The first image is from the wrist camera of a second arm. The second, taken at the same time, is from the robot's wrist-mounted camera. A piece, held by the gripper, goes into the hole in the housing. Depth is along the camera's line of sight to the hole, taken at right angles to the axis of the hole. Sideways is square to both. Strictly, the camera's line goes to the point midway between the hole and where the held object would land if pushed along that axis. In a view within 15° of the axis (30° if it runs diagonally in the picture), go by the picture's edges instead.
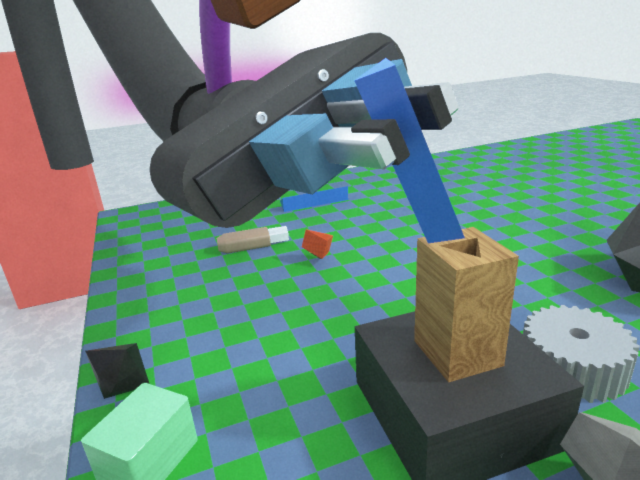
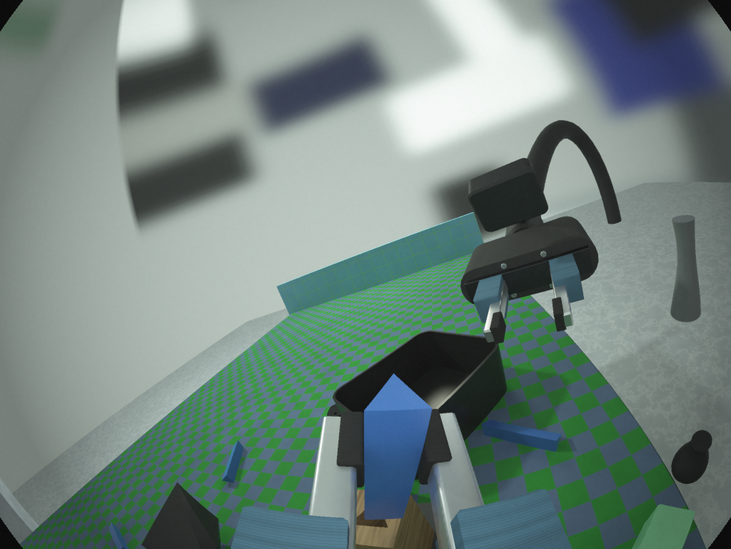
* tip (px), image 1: x=448, y=234
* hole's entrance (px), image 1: x=465, y=246
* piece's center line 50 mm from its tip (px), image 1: x=396, y=111
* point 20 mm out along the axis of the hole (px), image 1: x=469, y=196
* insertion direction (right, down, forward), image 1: [0.06, 0.90, 0.43]
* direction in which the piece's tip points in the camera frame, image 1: [0.45, 0.77, 0.46]
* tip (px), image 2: x=383, y=510
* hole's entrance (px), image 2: x=371, y=516
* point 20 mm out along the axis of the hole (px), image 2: x=350, y=492
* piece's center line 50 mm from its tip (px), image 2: x=392, y=437
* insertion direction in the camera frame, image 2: [0.37, 0.92, 0.15]
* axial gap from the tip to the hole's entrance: 6.7 mm
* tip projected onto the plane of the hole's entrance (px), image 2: x=389, y=517
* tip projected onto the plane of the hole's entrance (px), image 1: x=447, y=250
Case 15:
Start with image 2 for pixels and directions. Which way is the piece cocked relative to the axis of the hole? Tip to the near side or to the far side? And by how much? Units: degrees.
far side, 19°
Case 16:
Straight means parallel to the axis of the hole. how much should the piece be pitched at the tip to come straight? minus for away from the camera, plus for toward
+19°
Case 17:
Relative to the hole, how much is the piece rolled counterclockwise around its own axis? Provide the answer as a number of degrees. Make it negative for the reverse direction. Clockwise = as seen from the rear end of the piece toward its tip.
16
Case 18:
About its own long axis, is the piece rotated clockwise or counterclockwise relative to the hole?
counterclockwise
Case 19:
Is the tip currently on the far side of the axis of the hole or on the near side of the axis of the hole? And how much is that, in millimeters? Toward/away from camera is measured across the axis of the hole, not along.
near side, 5.6 mm
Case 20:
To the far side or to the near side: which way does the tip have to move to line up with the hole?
far side
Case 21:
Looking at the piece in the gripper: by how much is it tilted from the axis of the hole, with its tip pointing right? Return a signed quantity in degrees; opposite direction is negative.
-14
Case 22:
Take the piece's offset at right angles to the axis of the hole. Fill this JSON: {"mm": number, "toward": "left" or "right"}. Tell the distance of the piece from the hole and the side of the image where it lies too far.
{"mm": 5.3, "toward": "right"}
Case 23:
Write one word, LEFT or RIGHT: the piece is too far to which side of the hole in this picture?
RIGHT
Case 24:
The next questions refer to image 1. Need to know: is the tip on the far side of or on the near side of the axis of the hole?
near side
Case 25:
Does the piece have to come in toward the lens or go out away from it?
out
